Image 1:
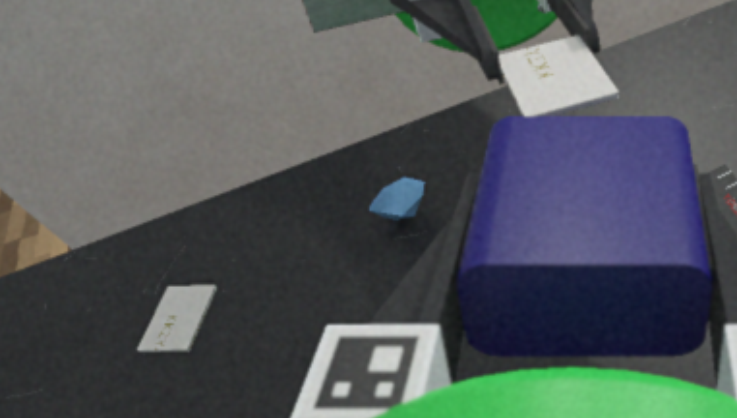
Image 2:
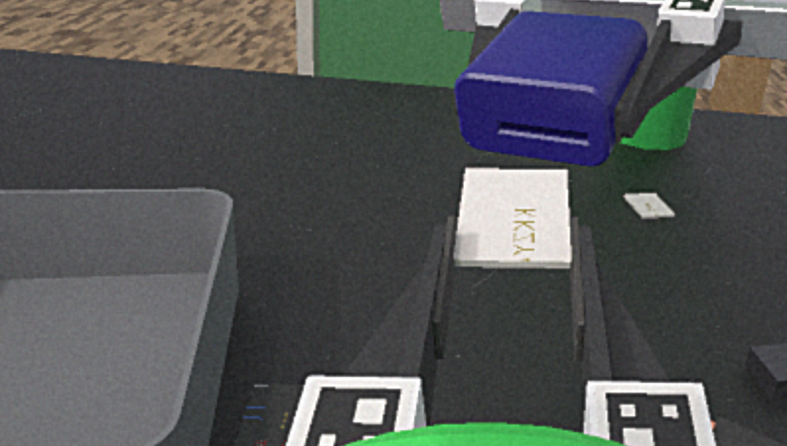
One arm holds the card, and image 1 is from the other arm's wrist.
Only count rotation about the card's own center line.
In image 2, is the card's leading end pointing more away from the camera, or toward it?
away
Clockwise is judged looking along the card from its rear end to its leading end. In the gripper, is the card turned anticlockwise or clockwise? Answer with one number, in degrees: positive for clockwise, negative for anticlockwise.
0.0
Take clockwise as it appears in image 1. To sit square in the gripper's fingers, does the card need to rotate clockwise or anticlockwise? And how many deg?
0.0°
